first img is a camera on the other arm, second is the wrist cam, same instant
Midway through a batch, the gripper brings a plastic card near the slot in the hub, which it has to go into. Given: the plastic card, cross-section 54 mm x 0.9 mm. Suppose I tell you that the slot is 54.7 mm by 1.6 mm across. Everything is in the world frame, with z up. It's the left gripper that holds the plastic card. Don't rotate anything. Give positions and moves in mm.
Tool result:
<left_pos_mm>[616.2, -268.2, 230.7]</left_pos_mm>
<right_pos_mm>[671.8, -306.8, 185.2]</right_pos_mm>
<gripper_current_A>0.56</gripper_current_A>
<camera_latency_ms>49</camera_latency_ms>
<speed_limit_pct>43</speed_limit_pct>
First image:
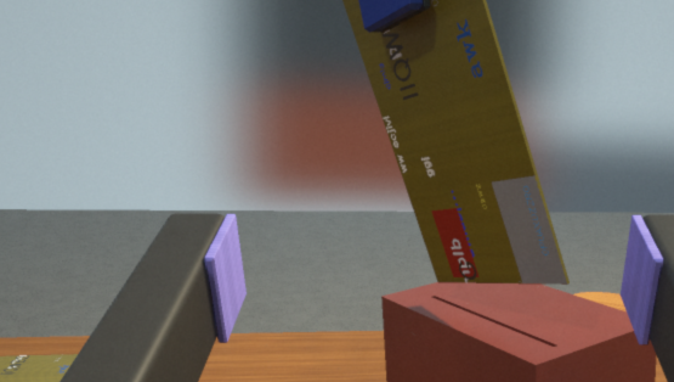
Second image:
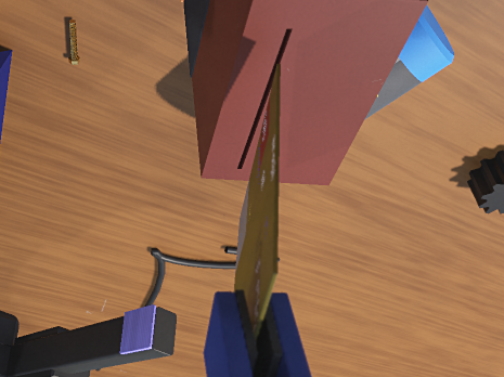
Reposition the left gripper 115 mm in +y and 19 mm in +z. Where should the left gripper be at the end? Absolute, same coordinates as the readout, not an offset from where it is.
[616.2, -153.2, 249.7]
